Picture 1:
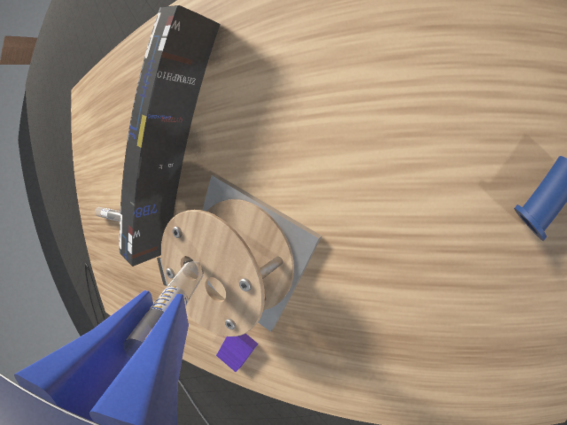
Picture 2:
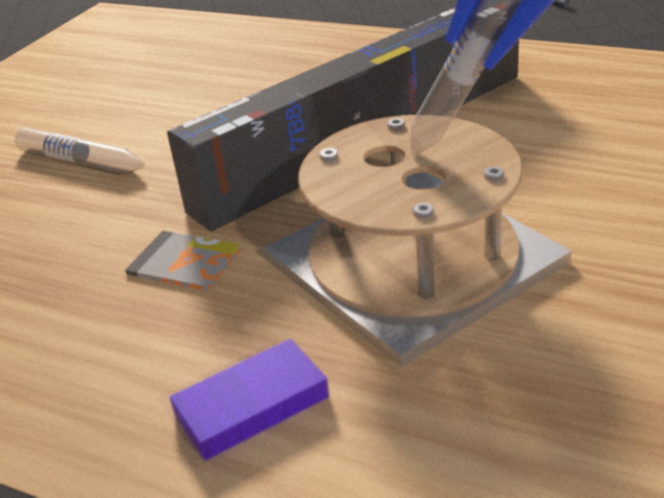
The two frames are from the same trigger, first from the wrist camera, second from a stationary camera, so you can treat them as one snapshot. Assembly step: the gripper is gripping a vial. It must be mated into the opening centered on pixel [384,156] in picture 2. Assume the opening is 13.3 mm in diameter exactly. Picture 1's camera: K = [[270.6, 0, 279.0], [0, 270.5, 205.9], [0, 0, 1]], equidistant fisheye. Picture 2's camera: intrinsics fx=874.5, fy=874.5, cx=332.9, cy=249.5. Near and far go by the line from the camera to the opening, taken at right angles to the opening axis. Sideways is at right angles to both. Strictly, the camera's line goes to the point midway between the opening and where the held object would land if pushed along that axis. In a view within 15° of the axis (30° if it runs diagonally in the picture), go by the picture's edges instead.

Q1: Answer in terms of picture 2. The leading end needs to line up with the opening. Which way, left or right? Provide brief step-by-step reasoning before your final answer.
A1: Leading end at [414, 151], opening at [384, 156]
Gap along the axis ≈ 0.7 mm
Pushed straight in, it lands at [414, 153]
Its miss has a component of 30.3 px right
Scale that way ≈ 3.22 px/mm
Offset = 30.3 / 3.22 = 9.4 mm
Answer: Left
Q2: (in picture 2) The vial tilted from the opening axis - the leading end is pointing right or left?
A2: Left
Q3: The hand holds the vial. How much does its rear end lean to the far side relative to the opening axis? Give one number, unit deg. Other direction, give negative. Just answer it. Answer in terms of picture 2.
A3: -14
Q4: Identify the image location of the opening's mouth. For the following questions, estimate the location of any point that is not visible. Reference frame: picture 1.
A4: [189, 268]
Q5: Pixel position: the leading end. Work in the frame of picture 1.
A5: [198, 264]
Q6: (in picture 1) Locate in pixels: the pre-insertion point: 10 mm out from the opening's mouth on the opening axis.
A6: [174, 275]
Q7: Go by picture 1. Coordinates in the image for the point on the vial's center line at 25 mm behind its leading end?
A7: [181, 288]
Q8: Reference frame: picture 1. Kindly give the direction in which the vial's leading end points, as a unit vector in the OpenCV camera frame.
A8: [0.00, -0.20, 0.98]
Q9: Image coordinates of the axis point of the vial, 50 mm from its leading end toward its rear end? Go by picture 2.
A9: [488, 24]
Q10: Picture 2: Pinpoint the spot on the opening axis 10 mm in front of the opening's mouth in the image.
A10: [382, 127]
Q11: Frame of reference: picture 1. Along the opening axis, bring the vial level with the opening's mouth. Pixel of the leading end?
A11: [199, 263]
